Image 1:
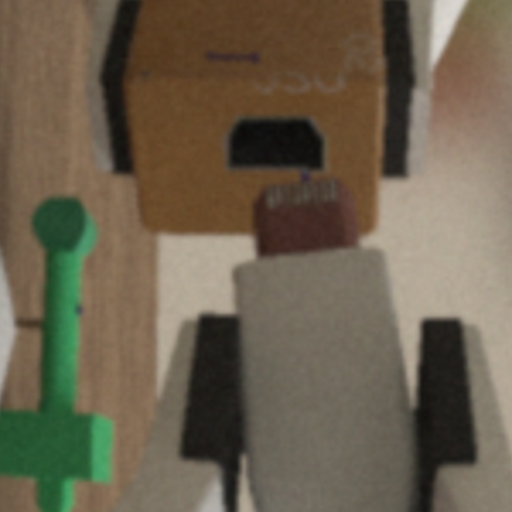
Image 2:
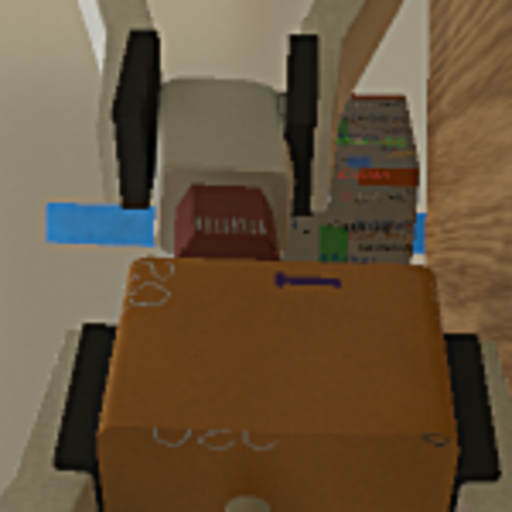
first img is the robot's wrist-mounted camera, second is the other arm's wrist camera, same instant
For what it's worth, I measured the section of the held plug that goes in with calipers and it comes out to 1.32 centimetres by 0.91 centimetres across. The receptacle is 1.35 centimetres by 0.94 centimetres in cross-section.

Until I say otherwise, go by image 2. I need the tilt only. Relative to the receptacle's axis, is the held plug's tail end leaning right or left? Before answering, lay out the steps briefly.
Tip at (228, 265)
30 mm back along its center line: (218, 158)
If it were straight, that would be at (239, 137)
The difference has a component of 19.6 px left
At about 6.77 px/mm, that's 19.6 / 6.77 = 2.9 mm
Its tail end leans asin(2.9 / 30) = 6° that way, so its tip points right
Final answer: Left

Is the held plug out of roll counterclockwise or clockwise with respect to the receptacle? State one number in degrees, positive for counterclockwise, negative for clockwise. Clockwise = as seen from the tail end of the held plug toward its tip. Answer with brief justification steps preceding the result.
Across its tip, its midline runs from (176, 263) to (280, 267)
Matched to the receptacle, that would run from (176, 267) to (280, 264)
So it's rolled about 4° counterclockwise
Final answer: 4

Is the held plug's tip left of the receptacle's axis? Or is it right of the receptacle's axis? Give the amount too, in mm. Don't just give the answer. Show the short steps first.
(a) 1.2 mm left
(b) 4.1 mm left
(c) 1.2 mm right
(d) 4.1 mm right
Tip at (228, 265), receptacle at (257, 335)
Gap along the axis ≈ 12.2 mm
Pushed straight in, it lands at (223, 330)
Its miss has a component of 34.3 px left
Scale that way ≈ 8.46 px/mm
Offset = 34.3 / 8.46 = 4.1 mm
Final answer: b

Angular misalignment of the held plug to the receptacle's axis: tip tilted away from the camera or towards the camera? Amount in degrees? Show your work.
Tip at (228, 265)
30 mm back along its center line: (218, 158)
If it were straight, that would be at (239, 137)
The difference has a component of 20.9 px away from the camera
At about 5.71 px/mm, that's 20.9 / 5.71 = 3.7 mm
Its tail end leans asin(3.7 / 30) = 7° that way, so its tip points towards the camera
Final answer: Towards, 7°

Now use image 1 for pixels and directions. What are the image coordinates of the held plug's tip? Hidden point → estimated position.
(302, 202)

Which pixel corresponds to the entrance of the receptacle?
(275, 143)

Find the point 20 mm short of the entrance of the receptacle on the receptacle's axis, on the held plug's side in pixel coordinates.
(269, 248)

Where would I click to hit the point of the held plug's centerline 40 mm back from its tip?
(335, 480)

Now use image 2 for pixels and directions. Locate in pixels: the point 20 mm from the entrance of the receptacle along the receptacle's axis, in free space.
(262, 233)

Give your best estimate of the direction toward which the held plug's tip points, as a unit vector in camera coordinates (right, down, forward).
[0.09, 0.40, -0.91]

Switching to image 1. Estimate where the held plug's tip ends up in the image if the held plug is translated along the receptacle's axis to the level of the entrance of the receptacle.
(304, 141)

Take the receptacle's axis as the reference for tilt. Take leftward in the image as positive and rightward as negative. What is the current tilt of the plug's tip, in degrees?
6°
